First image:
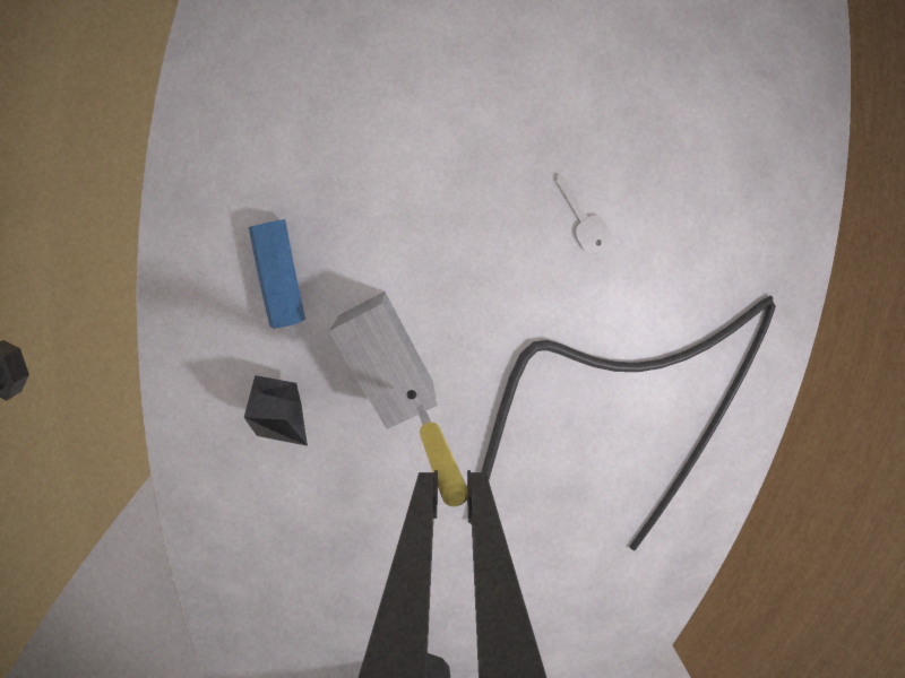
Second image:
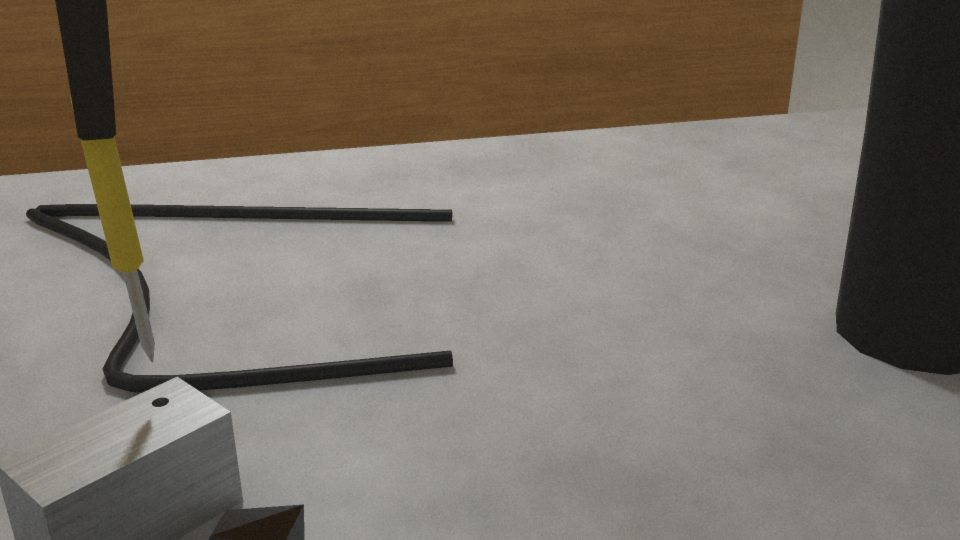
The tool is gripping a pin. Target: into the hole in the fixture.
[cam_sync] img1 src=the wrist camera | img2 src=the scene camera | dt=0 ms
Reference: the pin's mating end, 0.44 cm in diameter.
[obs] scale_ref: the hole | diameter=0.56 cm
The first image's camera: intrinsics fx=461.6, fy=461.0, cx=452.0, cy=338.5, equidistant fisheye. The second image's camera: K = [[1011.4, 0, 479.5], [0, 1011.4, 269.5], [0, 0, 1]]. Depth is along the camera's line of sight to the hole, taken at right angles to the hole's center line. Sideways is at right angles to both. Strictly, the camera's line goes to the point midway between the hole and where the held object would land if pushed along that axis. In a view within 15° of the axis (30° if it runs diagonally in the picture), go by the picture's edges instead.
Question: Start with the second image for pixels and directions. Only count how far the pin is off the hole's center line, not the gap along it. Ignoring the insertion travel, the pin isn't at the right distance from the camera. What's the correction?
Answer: Bring it closer to the camera.
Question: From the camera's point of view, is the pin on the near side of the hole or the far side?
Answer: The far side.
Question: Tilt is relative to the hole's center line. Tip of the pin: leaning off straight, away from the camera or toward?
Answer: Toward
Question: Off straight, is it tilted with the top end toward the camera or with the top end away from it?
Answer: Top away
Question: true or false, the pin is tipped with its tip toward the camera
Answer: true
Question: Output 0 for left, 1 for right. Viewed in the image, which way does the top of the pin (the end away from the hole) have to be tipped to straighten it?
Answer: 1
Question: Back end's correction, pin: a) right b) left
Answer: a
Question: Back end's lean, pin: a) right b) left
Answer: b
